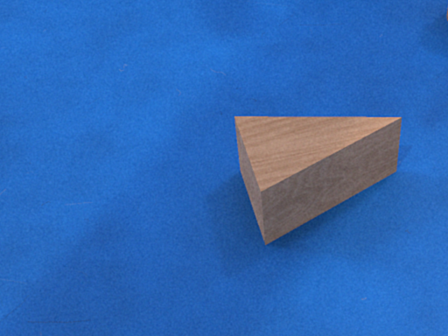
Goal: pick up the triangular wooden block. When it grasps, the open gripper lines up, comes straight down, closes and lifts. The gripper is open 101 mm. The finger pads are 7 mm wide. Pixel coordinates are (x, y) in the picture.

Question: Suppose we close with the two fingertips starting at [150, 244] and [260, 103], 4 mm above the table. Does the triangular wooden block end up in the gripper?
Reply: No.
